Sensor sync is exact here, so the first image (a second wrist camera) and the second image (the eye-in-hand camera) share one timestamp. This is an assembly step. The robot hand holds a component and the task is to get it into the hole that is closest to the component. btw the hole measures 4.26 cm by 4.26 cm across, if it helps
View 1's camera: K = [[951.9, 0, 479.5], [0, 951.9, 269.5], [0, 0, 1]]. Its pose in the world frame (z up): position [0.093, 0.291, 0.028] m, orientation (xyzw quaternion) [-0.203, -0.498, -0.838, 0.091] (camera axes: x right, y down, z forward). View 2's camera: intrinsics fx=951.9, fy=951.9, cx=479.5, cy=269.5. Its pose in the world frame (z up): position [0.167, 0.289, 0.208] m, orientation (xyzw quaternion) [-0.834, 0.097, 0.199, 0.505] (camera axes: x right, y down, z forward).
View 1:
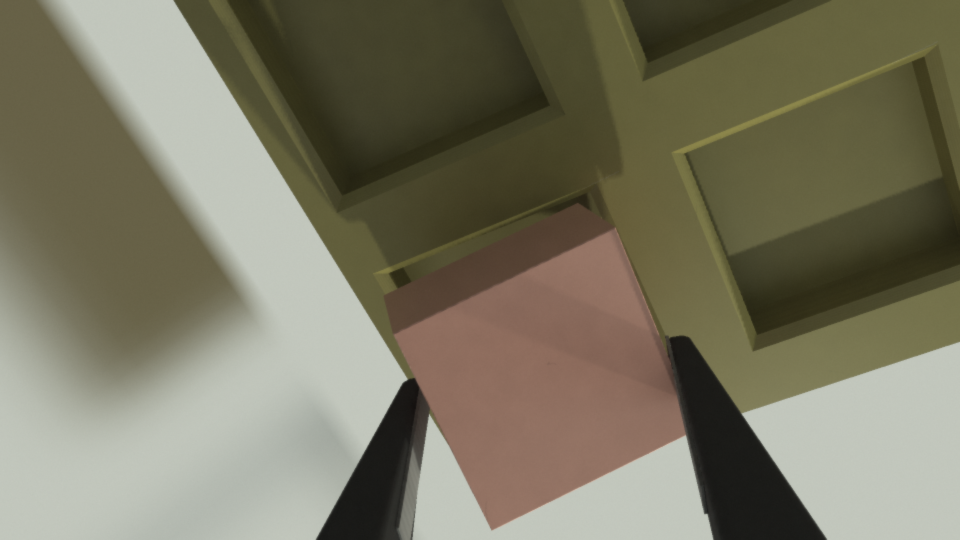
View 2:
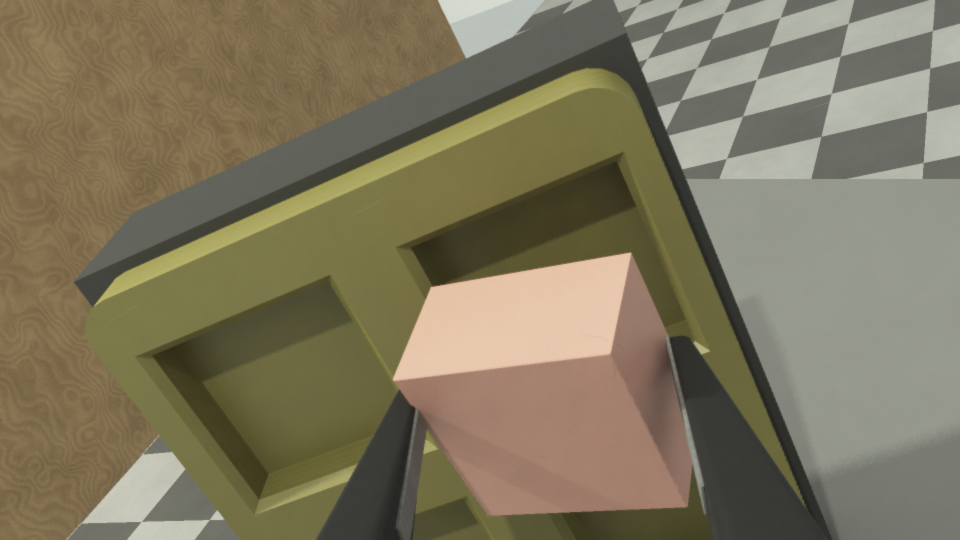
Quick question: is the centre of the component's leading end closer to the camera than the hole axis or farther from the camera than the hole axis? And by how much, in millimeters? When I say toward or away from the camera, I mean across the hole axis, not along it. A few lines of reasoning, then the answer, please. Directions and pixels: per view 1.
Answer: View 1: leading end at (522, 340), hole at (531, 325)
View 2: leading end at (566, 346), hole at (556, 300)
Let g be the gap along the axis, d the offset away from view 1's camera, and s the offset to the right in view 1
s ≈ -1.7 mm
In view 1 it looks 2.8 mm out along the axis: 0.54 g + 0.84 d + 0.01 s = 2.8
In view 2 it looks 8.6 mm out along the axis: 0.5 g - 0.86 d - 0.07 s = 8.6
Solving: g = 10.8 mm, d = -3.6 mm
=> closer, 3.6 mm
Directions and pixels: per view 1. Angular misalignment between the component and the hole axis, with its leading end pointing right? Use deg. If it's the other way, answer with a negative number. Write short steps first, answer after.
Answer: Leading end at (522, 340)
20 mm back along its center line: (547, 377)
If it were straight, that would be at (521, 405)
The difference has a component of 25.6 px right
At about 5.99 px/mm, that's 25.6 / 5.99 = 4.3 mm
Its back end leans asin(4.3 / 20) = 12° that way, so its leading end points left
=> -12
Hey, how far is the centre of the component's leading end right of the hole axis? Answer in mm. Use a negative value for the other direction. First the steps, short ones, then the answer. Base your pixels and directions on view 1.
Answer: Leading end at (522, 340), hole at (531, 325)
Gap along the axis ≈ 10.8 mm
Pushed straight in, it lands at (523, 310)
Its miss has a component of 8.4 px left
Scale that way ≈ 5.08 px/mm
Offset = 8.4 / 5.08 = 1.7 mm
=> -1.7
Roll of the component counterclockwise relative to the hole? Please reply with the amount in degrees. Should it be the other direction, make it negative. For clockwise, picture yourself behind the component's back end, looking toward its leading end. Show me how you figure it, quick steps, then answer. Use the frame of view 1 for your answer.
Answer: Across its leading end, its midline runs from (428, 385) to (616, 295)
Matched to the hole, that would run from (430, 389) to (614, 291)
So it's rolled about 3° clockwise
=> -3
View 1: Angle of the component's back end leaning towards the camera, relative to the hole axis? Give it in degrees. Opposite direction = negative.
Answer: 15
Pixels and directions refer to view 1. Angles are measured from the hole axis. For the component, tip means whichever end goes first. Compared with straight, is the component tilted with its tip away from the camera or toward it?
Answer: It's tilted with its tip away from the camera.
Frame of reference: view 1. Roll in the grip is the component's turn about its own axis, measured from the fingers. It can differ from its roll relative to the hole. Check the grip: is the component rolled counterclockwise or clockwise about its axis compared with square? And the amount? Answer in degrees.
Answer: counterclockwise, 12°
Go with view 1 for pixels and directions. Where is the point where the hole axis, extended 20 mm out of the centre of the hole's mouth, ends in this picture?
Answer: (531, 385)
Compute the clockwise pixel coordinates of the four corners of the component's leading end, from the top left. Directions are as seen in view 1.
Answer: (383, 295), (577, 202), (652, 382), (470, 471)
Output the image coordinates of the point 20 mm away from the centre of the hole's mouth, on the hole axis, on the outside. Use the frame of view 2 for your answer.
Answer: (559, 356)
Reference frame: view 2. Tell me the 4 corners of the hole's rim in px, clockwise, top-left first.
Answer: (409, 252), (617, 165), (697, 346), (503, 417)
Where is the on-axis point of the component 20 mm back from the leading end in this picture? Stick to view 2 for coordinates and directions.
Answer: (545, 430)
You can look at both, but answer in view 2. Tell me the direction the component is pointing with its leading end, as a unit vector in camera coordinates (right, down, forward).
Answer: [0.25, -0.67, 0.70]
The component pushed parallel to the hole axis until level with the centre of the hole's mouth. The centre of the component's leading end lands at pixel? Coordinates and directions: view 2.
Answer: (564, 316)
